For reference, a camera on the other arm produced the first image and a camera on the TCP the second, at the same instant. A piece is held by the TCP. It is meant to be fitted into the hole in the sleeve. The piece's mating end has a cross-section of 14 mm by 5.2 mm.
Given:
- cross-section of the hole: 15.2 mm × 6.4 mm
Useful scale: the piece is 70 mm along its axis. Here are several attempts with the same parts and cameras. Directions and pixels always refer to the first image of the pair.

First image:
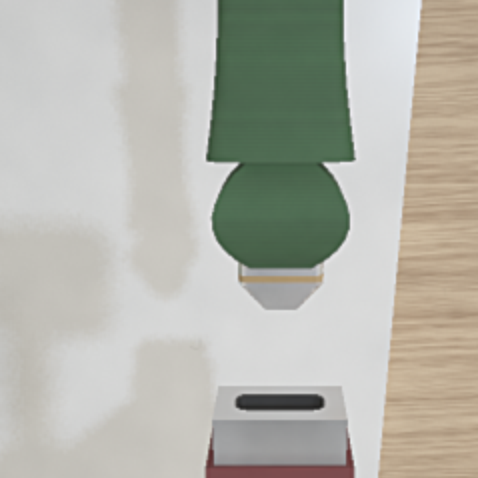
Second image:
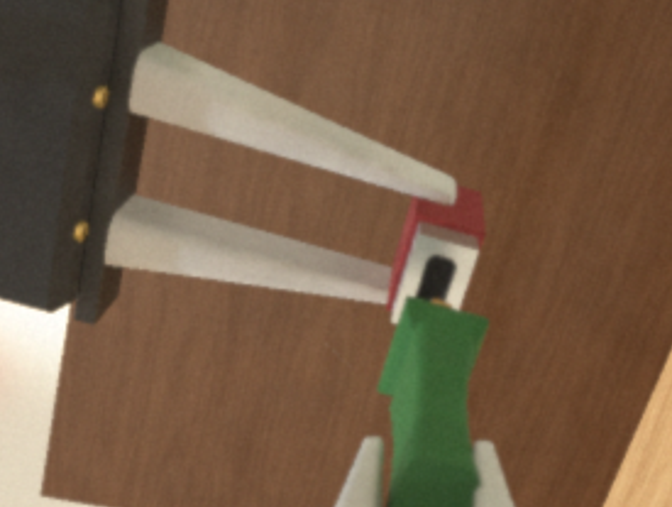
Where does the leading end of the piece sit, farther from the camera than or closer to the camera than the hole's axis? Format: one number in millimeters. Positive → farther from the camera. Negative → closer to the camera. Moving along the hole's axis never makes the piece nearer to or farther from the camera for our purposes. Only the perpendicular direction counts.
0.3
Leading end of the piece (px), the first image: (281,307)
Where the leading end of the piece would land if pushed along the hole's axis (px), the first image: (280,401)
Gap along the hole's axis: 17.5 mm

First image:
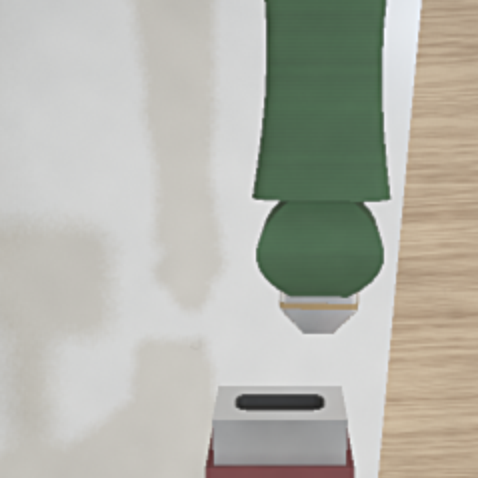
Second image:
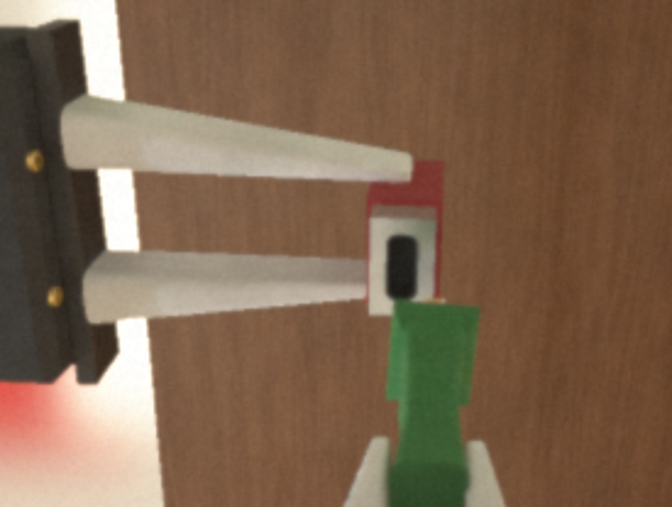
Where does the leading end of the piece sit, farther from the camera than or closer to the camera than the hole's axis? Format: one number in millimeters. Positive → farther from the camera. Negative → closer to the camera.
7.6
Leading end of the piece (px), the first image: (318,332)
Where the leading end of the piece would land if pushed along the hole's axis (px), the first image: (316,385)
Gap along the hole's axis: 10.6 mm

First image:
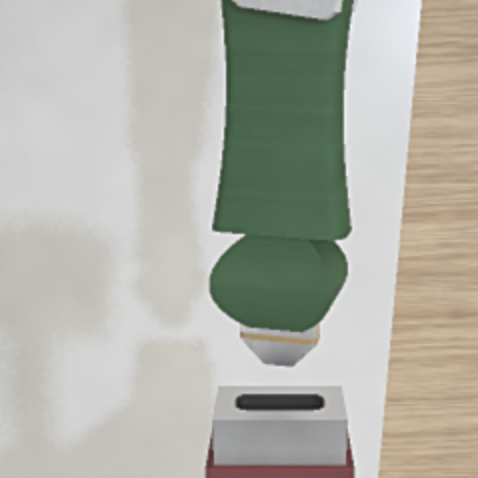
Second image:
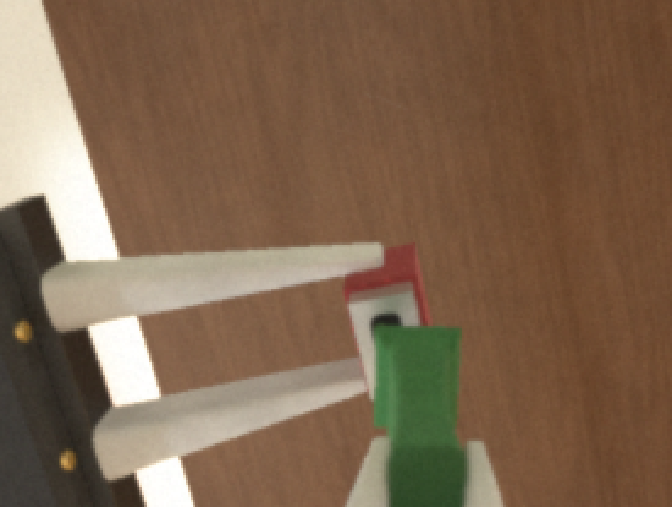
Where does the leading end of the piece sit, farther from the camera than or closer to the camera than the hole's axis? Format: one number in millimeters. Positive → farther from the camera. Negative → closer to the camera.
5.4
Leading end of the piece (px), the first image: (279,363)
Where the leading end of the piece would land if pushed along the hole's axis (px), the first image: (279,389)
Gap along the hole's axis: 5.2 mm

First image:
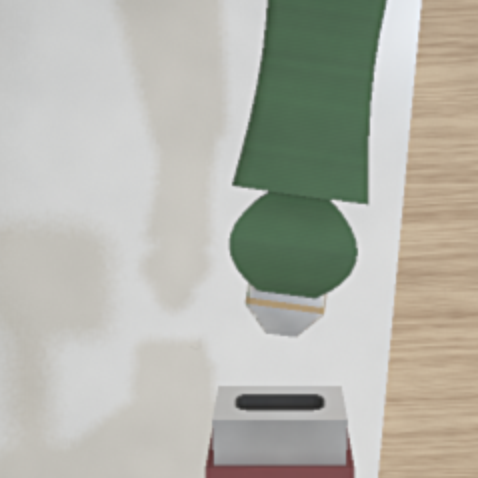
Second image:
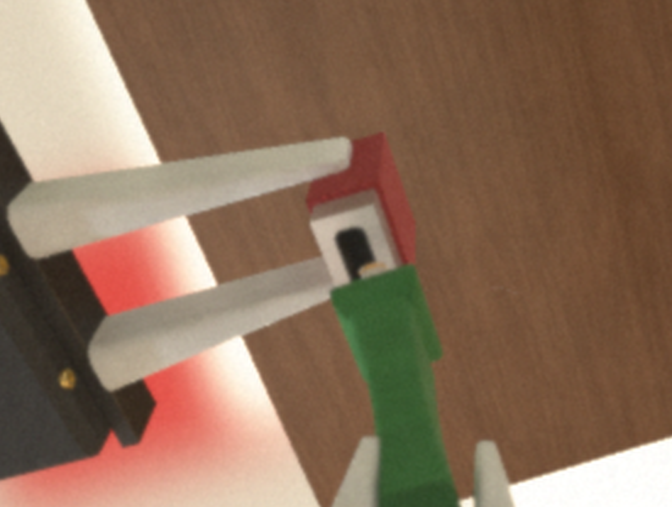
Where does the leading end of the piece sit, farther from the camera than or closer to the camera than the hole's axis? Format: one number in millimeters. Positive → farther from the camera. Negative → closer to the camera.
4.9
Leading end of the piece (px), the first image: (281,334)
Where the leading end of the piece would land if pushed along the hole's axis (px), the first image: (281,390)
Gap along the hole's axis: 11.0 mm

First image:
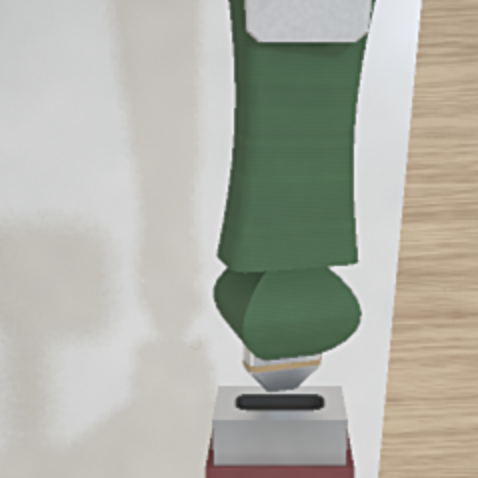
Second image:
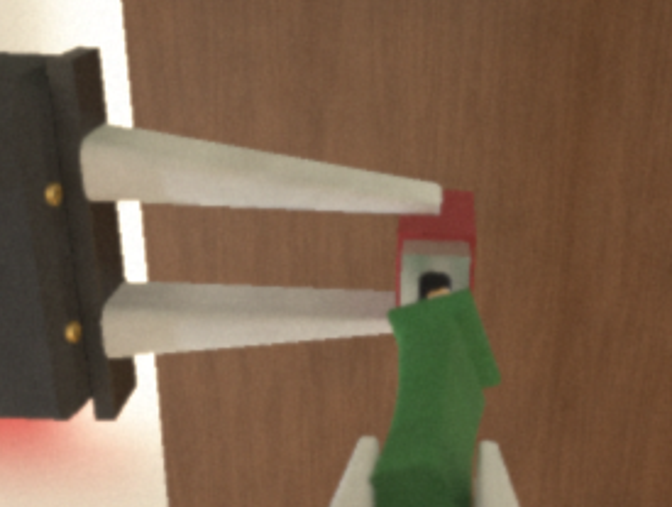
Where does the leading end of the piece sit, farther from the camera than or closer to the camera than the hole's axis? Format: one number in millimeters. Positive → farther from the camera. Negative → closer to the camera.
3.3
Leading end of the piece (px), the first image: (280,388)
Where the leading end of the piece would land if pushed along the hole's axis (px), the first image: (280,394)
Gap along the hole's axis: 1.2 mm

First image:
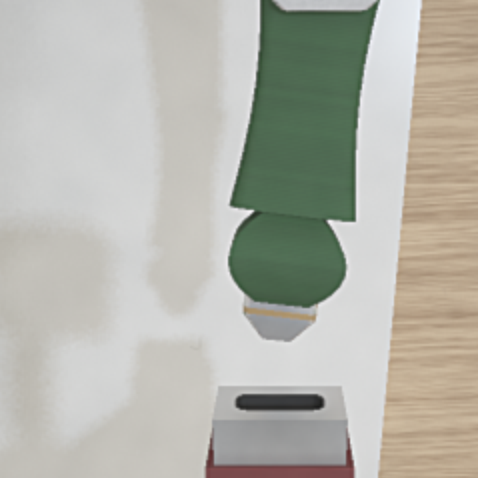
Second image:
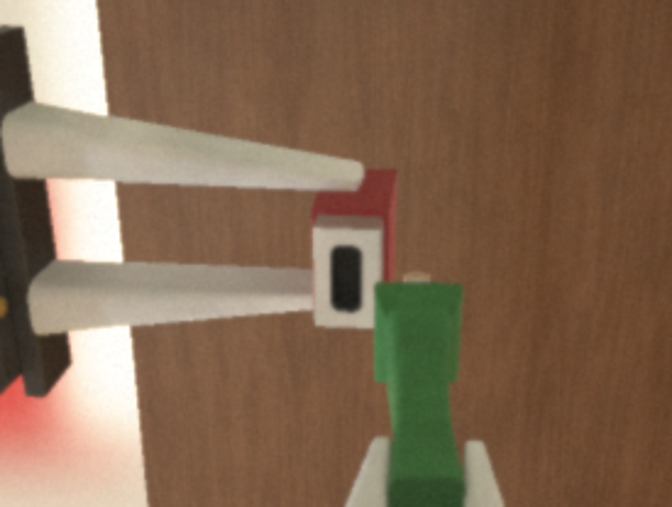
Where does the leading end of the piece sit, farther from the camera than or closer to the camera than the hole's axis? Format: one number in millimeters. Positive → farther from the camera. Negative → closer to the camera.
15.3
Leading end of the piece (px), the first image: (276,338)
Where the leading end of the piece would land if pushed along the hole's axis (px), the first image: (276,369)
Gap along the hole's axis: 6.4 mm
